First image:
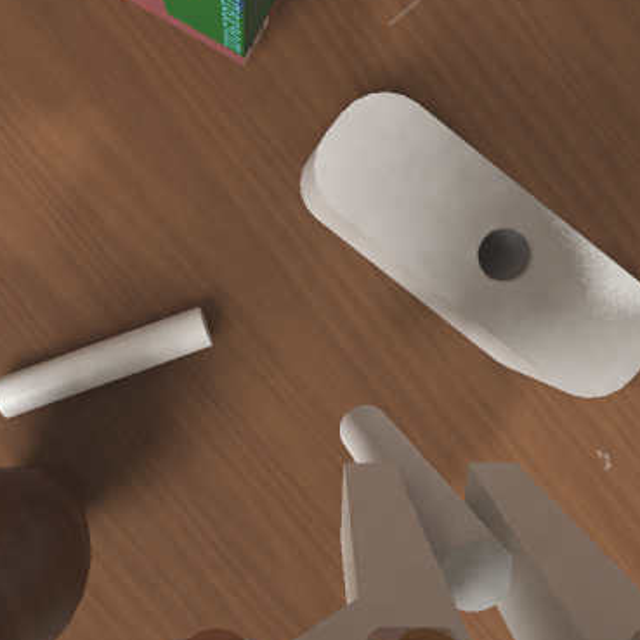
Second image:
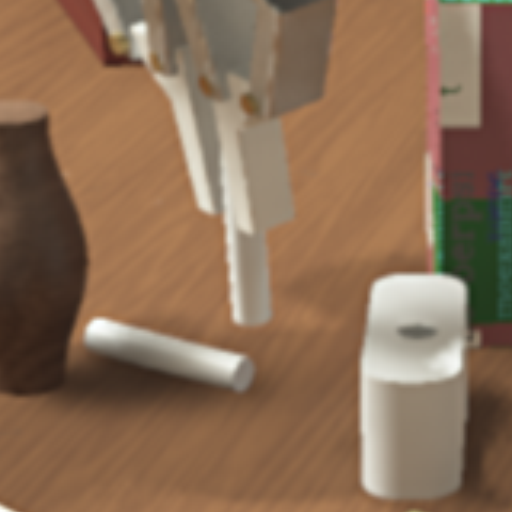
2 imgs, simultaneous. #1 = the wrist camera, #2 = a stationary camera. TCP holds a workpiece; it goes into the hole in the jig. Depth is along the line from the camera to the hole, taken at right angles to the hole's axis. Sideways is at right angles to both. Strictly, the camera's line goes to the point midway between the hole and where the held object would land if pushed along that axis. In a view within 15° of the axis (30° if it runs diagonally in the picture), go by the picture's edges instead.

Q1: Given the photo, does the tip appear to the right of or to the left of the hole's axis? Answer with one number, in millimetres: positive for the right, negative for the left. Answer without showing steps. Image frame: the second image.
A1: -35.1

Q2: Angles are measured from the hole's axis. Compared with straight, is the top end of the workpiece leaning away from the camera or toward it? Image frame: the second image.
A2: Toward

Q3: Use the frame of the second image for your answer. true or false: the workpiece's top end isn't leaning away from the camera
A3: true

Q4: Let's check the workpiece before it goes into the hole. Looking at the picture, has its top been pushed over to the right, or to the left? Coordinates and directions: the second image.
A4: Left

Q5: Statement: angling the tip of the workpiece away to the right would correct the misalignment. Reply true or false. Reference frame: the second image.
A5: false
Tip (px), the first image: [364, 428]
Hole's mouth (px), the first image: [505, 254]
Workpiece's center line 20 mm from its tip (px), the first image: [405, 482]
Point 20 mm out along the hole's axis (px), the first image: [561, 255]
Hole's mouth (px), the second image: [417, 330]
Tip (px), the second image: [252, 316]
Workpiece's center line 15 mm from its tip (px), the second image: [248, 256]
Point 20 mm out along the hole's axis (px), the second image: [417, 245]
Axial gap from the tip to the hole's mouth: 2.5 mm
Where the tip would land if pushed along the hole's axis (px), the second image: [253, 327]
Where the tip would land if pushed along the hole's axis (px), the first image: [361, 424]
